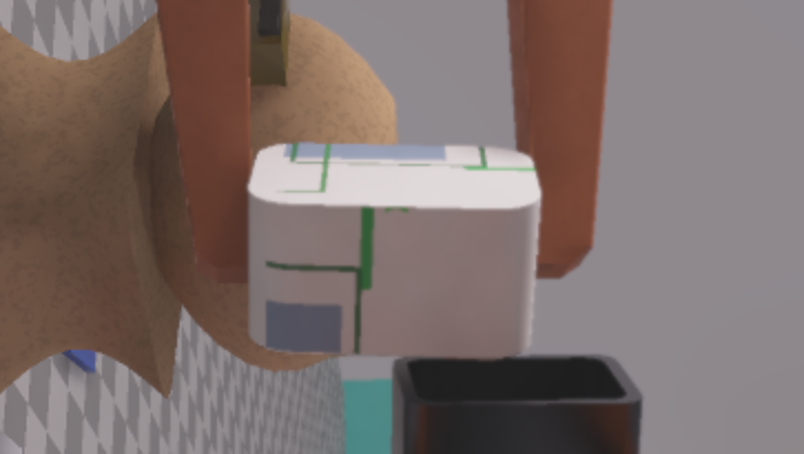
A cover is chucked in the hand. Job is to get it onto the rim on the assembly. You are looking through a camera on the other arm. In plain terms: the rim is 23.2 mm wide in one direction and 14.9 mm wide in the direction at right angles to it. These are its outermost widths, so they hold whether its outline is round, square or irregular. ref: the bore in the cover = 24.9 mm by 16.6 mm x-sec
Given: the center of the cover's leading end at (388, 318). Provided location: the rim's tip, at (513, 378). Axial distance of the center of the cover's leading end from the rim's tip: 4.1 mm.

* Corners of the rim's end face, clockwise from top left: (390, 356), (612, 353), (648, 402), (405, 405)
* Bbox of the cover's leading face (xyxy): [245, 279, 534, 362]
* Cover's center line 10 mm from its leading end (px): (391, 227)
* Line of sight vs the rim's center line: 71°
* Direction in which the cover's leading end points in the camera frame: [0.01, 0.93, 0.37]
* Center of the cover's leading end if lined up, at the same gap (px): (515, 339)
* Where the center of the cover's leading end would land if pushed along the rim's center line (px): (388, 355)
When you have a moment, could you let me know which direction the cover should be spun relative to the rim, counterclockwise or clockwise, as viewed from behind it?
Counterclockwise
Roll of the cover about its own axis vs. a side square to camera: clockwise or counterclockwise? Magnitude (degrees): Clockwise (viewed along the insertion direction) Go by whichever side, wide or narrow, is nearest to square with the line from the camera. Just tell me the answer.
1° counterclockwise
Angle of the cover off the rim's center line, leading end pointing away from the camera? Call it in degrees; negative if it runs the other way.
6
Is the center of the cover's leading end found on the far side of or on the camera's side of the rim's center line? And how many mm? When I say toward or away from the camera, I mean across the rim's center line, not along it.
6.1 mm to the far side
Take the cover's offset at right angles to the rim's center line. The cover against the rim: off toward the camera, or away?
away
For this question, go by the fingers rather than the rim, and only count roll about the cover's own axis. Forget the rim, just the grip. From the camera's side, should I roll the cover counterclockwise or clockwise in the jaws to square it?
counterclockwise
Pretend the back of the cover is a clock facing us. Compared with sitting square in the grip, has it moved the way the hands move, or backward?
It has moved the way the hands move, 5°.
